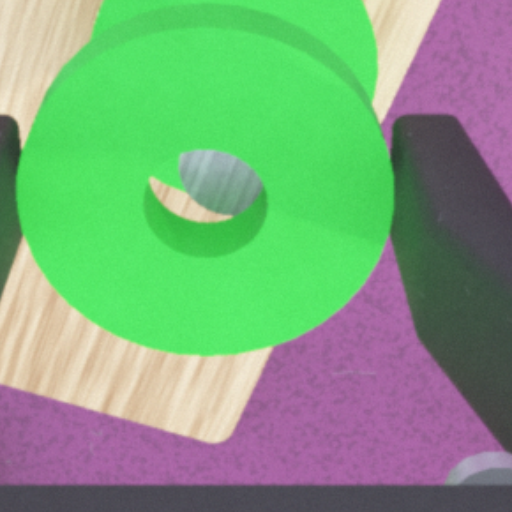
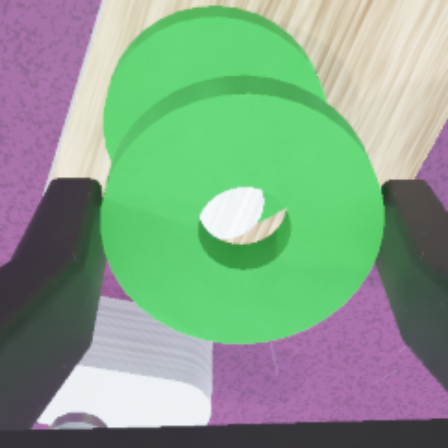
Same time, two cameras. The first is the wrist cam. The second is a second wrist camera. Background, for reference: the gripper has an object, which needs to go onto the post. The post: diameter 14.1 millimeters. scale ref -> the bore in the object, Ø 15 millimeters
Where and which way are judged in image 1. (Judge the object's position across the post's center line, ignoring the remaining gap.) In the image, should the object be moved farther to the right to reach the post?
Yes

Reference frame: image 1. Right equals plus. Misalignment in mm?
-3.4 mm
